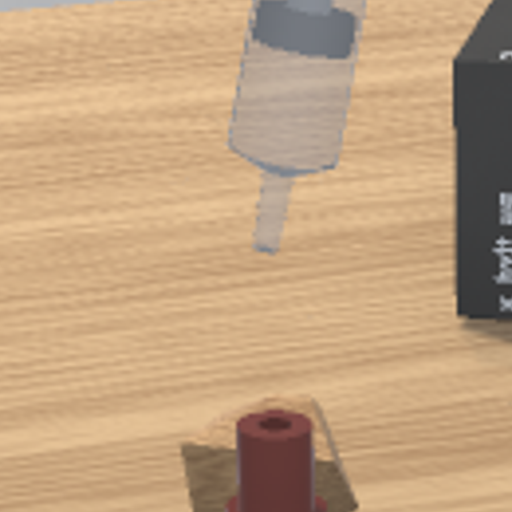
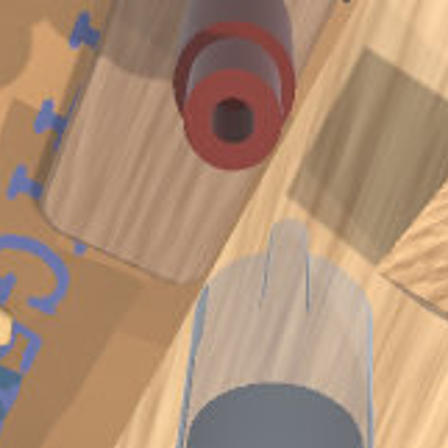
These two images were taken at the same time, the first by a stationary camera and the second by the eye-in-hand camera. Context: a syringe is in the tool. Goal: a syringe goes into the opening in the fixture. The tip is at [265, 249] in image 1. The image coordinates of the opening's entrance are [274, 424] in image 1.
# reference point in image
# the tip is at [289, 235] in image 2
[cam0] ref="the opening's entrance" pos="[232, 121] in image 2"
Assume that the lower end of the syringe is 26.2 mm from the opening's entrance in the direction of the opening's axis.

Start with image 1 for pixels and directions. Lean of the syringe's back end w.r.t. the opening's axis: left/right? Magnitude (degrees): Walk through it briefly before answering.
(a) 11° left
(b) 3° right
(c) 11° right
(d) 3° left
Tip at [265, 249]
30 mm back along its center line: [297, 67]
If it were straight, that would be at [262, 67]
The difference has a component of 35.7 px right
At about 6.24 px/mm, that's 35.7 / 6.24 = 5.7 mm
Its back end leans asin(5.7 / 30) = 11° that way, so its tip points left
Answer: c
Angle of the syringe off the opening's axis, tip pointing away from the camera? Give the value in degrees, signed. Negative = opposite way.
-5
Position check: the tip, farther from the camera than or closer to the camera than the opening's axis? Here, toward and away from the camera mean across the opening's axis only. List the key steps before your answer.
Image 1: tip at [265, 249], opening at [274, 424]
Image 2: tip at [289, 235], opening at [232, 121]
Let g be the gap along the axis, d the offset away from image 1's camera, and s the offset to the right in image 1
s ≈ -1.1 mm
In image 1 it looks 27.1 mm out along the axis: 0.93 g + 0.36 d = 27.1
In image 2 it looks 6.9 mm across the axis (right is positive): 0.84 d - 0.54 s = 6.9
Solving: g = 26.2 mm, d = 7.5 mm
Answer: Farther
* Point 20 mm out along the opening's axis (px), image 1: [272, 302]
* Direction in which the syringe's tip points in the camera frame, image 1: [-0.17, 0.98, 0.03]
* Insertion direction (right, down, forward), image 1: [0.02, 1.00, 0.09]
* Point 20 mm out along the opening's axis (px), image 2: [229, 180]
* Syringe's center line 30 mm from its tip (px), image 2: [276, 424]
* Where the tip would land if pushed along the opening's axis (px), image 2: [285, 150]
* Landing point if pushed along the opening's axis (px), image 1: [267, 407]
